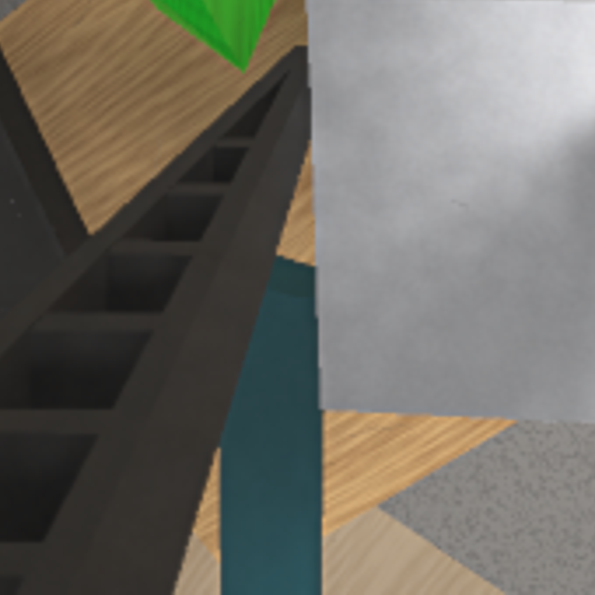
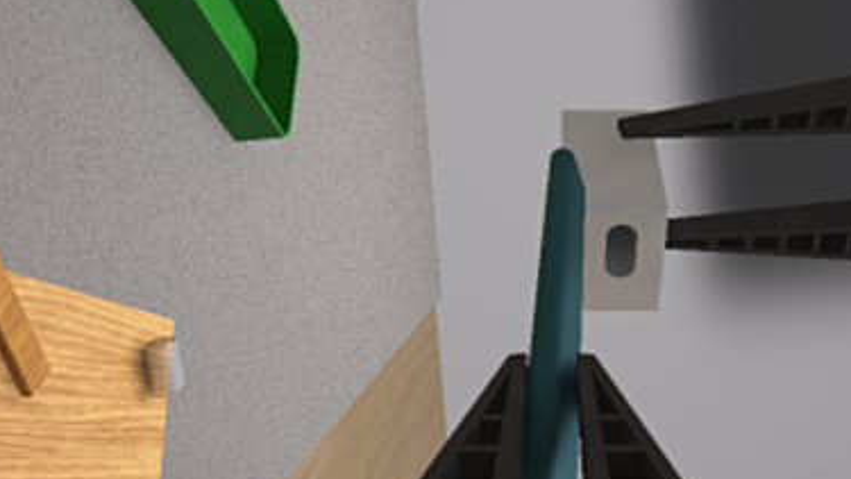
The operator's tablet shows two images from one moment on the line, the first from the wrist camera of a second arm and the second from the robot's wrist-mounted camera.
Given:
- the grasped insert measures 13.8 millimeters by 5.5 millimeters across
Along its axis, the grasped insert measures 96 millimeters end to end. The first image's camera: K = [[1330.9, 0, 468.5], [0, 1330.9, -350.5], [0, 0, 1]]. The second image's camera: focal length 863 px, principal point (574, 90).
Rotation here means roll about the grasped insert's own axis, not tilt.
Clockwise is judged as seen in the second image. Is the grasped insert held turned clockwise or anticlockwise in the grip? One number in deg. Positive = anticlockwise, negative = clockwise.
17
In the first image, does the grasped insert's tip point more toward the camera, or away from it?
toward
